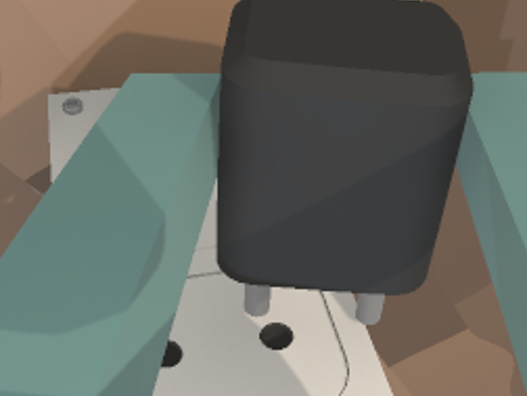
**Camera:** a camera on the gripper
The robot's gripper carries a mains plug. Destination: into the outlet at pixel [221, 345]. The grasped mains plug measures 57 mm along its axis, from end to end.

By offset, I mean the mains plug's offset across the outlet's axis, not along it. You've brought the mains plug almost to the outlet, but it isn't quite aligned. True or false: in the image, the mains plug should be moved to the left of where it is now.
True
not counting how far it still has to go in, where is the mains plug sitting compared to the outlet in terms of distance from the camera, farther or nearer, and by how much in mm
farther, 6.5 mm
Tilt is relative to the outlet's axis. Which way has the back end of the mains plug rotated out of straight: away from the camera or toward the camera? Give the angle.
Away from the camera, 3°
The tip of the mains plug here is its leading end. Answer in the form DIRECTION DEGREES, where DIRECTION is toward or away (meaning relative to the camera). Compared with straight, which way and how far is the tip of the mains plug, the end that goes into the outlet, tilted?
toward 3
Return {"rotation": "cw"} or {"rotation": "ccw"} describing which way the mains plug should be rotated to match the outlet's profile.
{"rotation": "ccw"}
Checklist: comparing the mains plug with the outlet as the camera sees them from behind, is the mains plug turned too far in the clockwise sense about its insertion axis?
Yes
